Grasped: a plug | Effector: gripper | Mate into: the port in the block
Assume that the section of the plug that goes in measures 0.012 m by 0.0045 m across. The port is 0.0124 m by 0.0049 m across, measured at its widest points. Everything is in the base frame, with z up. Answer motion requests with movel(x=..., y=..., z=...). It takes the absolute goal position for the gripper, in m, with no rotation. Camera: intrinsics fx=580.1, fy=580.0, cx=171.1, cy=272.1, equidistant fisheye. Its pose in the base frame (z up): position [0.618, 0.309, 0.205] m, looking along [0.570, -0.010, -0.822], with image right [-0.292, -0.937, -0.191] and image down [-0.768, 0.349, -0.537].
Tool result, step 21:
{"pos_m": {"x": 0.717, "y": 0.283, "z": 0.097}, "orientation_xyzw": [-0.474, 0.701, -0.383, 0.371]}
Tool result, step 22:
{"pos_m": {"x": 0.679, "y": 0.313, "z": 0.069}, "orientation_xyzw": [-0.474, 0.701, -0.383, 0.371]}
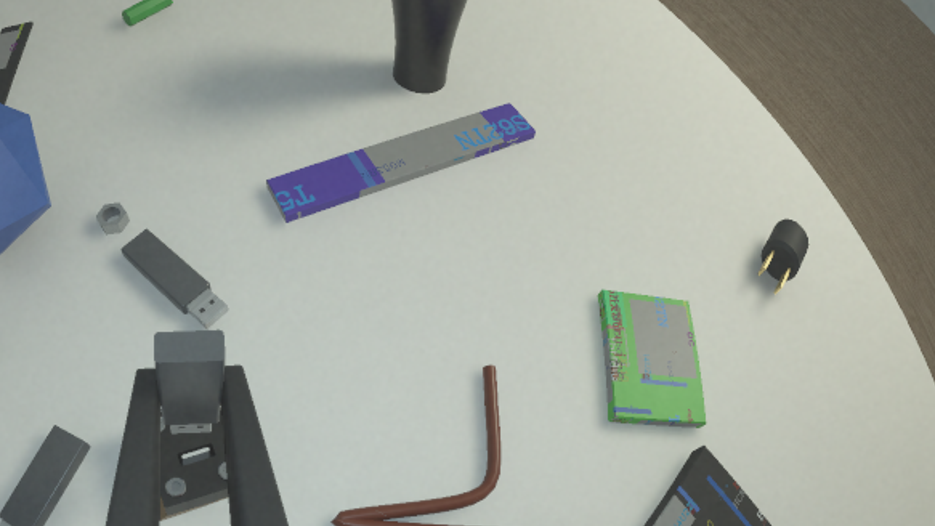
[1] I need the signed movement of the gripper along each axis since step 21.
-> {"x": -0.038, "y": 0.030, "z": -0.028}

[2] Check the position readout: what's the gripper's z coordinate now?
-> 0.069
